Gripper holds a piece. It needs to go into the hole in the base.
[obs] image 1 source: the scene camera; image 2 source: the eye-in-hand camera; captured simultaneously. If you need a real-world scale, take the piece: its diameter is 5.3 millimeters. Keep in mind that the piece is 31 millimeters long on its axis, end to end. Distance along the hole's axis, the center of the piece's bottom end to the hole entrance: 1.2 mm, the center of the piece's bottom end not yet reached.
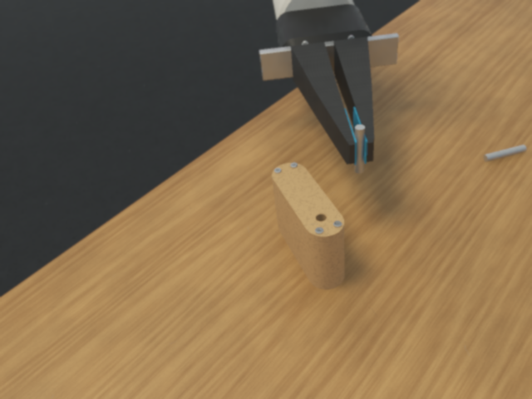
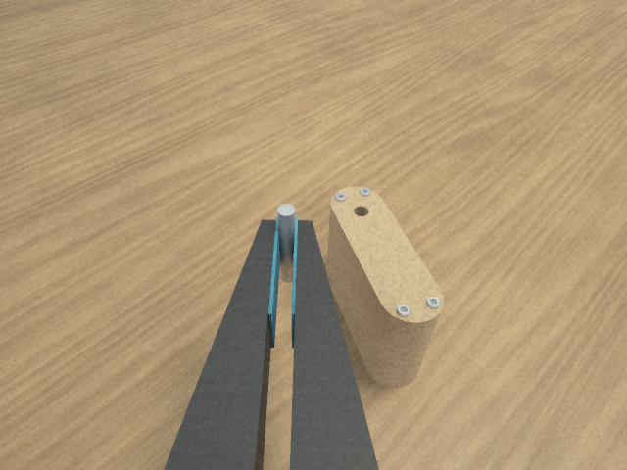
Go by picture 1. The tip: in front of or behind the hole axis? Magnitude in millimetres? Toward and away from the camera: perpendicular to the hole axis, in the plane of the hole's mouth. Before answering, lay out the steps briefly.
Picture 1: tip at (359, 170), hole at (321, 217)
Picture 2: tip at (287, 276), hole at (361, 210)
Let g be the gap along the axis, d the offset away from picture 1's camera, and s the offset to the right in picture 1
s ≈ 21.7 mm
In picture 1 it looks 26.9 mm out along the axis: 0.72 g + 0.69 d - 0.04 s = 26.9
In picture 2 it looks -25.3 mm out along the axis: 0.74 g - 0.67 d = -25.3
Solving: g = 1.2 mm, d = 39.0 mm
Answer: behind, 39.0 mm
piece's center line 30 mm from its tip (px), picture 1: (359, 128)
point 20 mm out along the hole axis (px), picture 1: (319, 189)
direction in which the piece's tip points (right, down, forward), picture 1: [0.10, 0.74, 0.66]
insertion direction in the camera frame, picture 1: [0.10, 0.74, 0.66]
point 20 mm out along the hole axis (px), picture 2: (366, 170)
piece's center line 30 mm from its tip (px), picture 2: (286, 212)
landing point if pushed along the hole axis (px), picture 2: (287, 278)
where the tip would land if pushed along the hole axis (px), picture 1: (358, 172)
